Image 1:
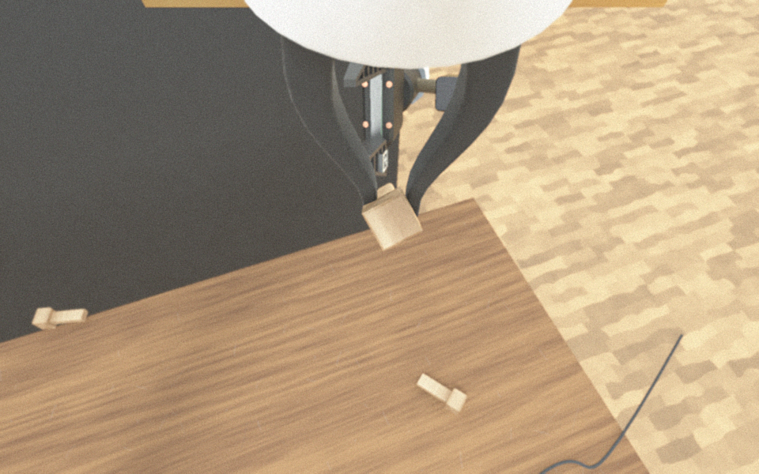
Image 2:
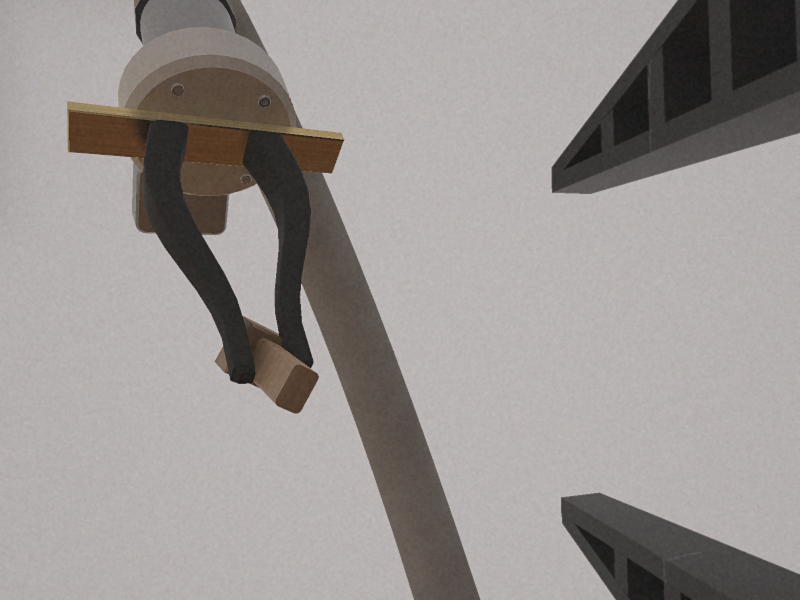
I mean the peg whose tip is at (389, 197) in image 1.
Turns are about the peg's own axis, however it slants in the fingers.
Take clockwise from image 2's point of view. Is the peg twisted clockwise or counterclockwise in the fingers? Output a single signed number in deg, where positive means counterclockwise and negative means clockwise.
-28.4
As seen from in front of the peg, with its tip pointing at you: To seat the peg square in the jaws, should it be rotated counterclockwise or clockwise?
Counterclockwise
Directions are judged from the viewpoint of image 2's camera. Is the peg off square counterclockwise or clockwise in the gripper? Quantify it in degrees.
Clockwise, 28.4°
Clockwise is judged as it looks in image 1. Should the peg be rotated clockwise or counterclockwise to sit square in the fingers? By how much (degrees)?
Clockwise, 28.4°
